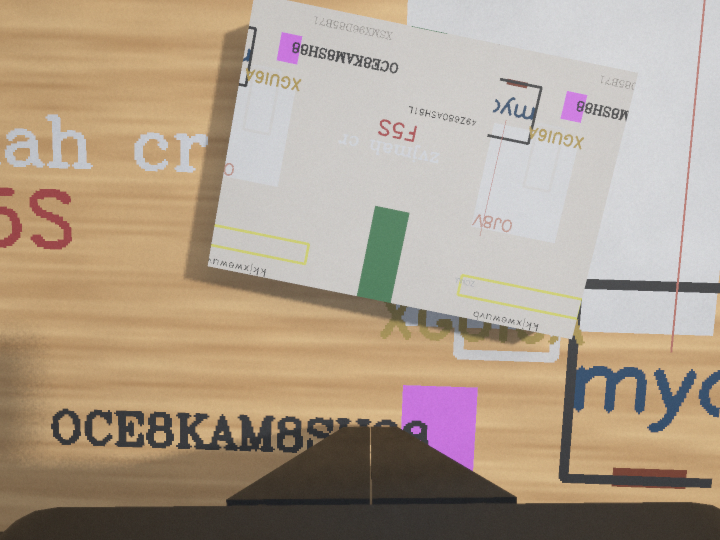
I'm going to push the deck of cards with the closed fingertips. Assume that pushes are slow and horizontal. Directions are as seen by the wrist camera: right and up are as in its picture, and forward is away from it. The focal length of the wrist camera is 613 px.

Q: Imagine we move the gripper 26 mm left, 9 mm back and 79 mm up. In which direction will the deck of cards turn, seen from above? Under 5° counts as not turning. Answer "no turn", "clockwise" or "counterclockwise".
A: clockwise
